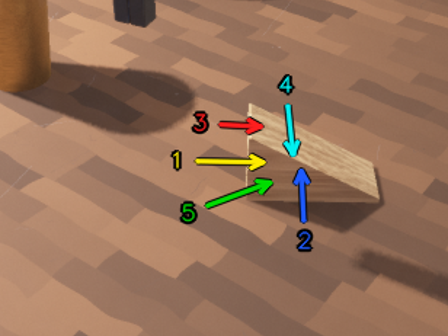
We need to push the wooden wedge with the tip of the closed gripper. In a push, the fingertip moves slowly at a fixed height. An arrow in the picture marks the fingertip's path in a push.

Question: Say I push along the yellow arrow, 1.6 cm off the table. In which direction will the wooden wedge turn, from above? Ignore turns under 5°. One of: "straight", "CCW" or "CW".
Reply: straight
